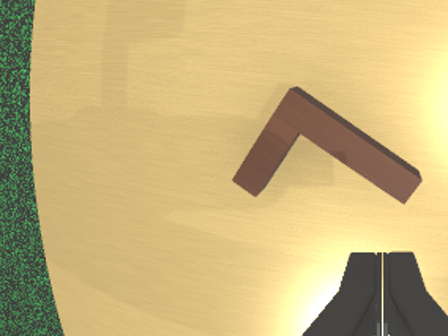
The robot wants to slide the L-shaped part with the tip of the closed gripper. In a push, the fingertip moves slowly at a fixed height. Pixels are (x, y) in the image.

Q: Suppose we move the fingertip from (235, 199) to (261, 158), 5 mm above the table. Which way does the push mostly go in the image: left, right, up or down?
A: up

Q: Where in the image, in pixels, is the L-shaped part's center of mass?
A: (320, 147)

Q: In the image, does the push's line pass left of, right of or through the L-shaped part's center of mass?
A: Left of it

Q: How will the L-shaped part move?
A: It slides, and turns clockwise by about 15° (seen from above).
